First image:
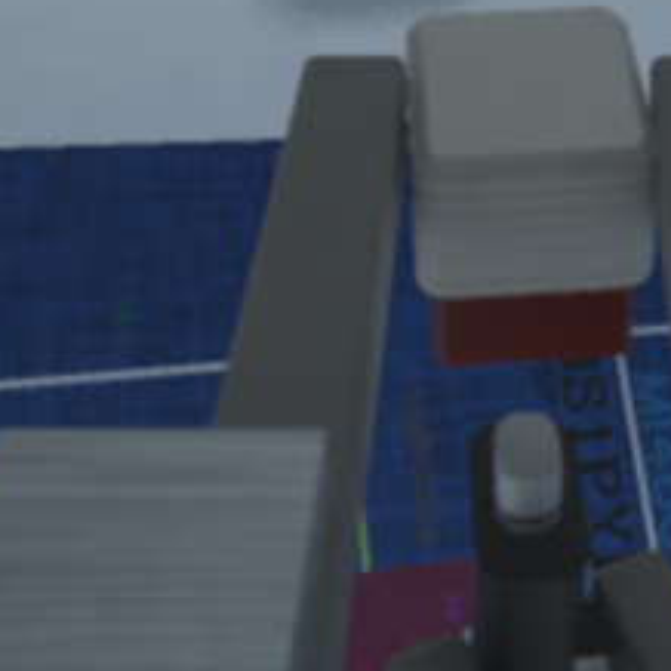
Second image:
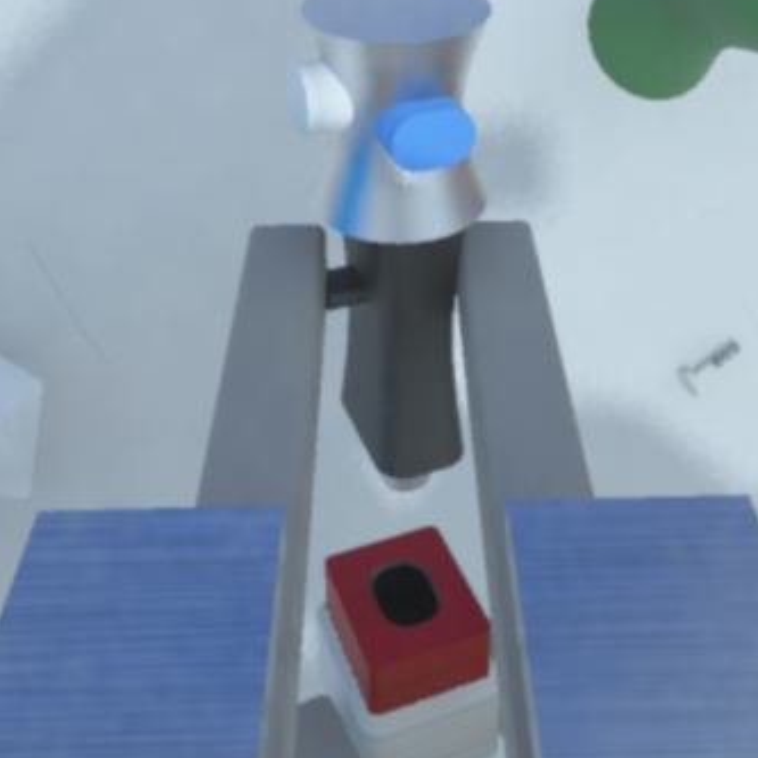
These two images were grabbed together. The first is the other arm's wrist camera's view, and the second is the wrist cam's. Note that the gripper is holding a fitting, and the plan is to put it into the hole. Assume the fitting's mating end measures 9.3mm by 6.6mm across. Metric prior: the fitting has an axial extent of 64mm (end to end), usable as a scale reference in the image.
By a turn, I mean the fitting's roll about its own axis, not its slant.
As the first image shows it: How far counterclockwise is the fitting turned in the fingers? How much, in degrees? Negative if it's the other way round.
-20
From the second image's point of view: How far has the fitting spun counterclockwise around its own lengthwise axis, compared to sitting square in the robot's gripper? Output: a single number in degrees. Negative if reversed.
20
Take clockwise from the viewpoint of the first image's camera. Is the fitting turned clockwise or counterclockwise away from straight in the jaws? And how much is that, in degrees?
20° clockwise
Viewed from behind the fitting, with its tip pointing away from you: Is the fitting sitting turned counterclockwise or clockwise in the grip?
counterclockwise
